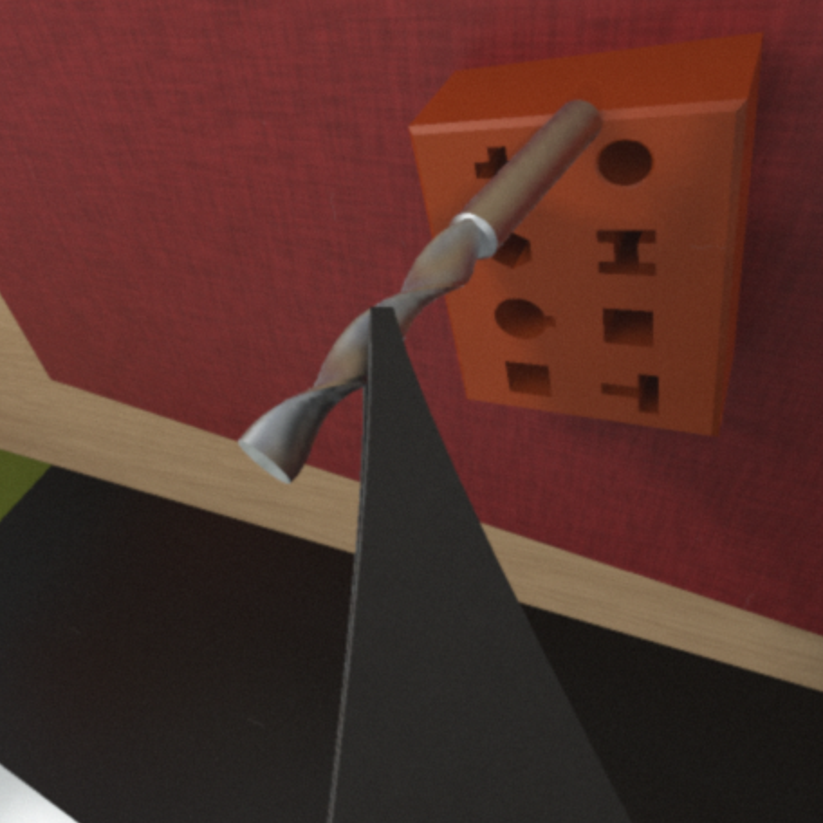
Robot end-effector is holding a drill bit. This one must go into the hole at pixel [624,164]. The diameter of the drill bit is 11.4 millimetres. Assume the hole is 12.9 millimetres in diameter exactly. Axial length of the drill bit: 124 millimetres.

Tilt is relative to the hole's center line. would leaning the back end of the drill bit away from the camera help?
no
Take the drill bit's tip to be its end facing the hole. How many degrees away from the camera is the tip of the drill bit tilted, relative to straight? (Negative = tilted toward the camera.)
-3.8°
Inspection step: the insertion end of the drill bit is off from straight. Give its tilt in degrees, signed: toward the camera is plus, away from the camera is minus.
3.8°
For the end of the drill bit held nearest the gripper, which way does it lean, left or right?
left
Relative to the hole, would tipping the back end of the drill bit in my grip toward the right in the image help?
Yes
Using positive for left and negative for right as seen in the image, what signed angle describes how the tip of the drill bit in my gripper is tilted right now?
-9.0°
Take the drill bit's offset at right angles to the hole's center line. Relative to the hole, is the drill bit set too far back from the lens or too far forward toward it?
Too far forward toward the lens, 8.9 mm.
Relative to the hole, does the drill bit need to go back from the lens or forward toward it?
Back from the lens, 8.9 mm.
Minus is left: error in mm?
-14.3 mm
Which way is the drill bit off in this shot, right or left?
It's off to the left.
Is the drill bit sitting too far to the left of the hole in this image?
Yes
